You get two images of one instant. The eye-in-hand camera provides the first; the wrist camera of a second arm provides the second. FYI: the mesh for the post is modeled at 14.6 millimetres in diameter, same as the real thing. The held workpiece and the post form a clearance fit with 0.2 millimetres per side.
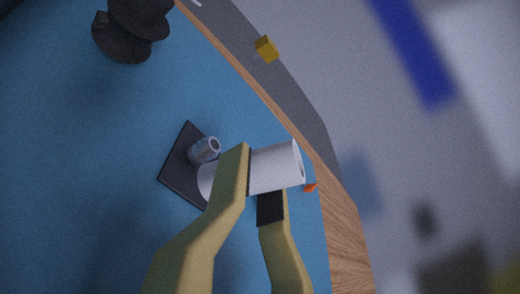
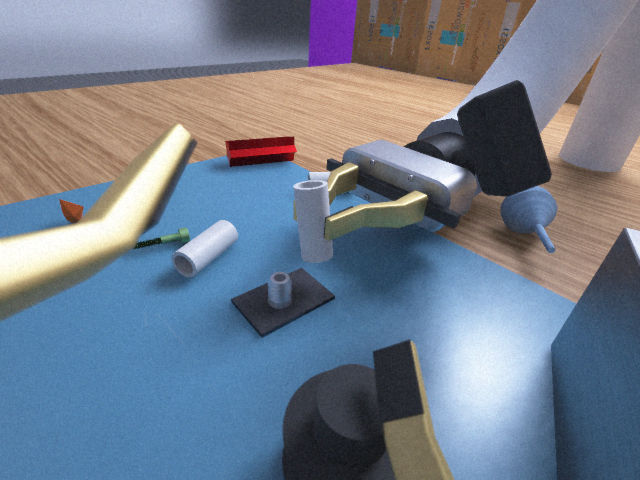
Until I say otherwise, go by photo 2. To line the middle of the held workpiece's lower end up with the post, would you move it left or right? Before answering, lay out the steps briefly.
Leading end at (317, 256), post at (279, 277)
Gap along the axis ≈ 2.4 mm
Pushed straight on, it lands at (317, 259)
Its miss has a component of 36.4 px right
Scale that way ≈ 1.62 px/mm
Offset = 36.4 / 1.62 = 22.5 mm
So: Left
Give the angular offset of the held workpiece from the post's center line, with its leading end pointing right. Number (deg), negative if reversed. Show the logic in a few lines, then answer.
Leading end at (317, 256)
30 mm back along its center line: (313, 211)
If it were straight, that would be at (320, 215)
The difference has a component of 7.2 px left
At about 1.66 px/mm, that's 7.2 / 1.66 = 4.3 mm
Its rear end leans asin(4.3 / 30) = 8° that way, so its leading end points right
So: +8
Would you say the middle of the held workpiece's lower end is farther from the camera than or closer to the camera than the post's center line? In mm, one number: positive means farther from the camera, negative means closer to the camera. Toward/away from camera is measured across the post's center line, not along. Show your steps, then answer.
Photo 2: leading end at (317, 256), post at (279, 277)
Photo 1: leading end at (208, 183), post at (215, 144)
Let g be the gap along the axis, d the offset away from photo 2's camera, and s the offset to the right in photo 2
s ≈ 22.5 mm
In photo 2 it looks 13.6 mm out along the axis: 0.77 g + 0.64 d - 0.04 s = 13.6
In photo 1 it looks 15.2 mm across the axis (down is positive): 0.98 d - 0.2 s = 15.2
Solving: g = 2.1 mm, d = 20.1 mm
So: +20.1
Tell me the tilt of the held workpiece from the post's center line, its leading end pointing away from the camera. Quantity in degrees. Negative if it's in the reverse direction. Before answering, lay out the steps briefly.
If it were straight, the held workpiece would be seen about 54° from end-on
It's seen about 64° from end-on
Its rear end leans 64 - 54 = 10° farther from the camera, so its leading end points closer to the camera
So: -10
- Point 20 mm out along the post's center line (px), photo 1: (239, 129)
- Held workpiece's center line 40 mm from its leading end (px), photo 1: (284, 164)
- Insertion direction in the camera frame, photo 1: [-0.81, 0.41, 0.42]
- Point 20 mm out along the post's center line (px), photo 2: (280, 250)
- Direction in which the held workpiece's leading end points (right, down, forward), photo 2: [0.09, 0.91, 0.40]
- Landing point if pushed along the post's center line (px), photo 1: (205, 184)
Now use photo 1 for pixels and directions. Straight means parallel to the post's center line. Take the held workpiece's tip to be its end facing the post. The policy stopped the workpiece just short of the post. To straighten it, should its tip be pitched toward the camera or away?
Its tip should be pitched away from the camera.
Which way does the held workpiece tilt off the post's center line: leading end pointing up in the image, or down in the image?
Up
